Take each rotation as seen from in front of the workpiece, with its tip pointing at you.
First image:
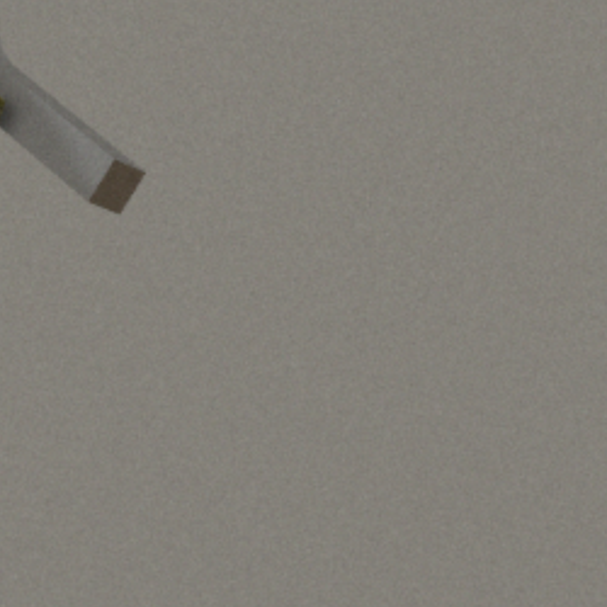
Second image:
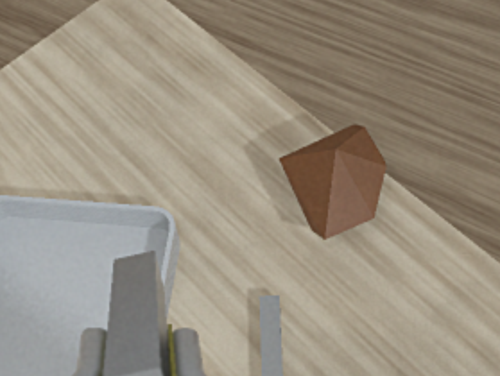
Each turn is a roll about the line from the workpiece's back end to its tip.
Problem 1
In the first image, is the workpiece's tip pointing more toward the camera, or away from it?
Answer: Toward
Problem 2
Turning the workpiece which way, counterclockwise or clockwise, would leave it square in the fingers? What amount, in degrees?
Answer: Counterclockwise, 13 degrees
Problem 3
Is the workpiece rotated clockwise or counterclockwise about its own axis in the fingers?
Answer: Clockwise
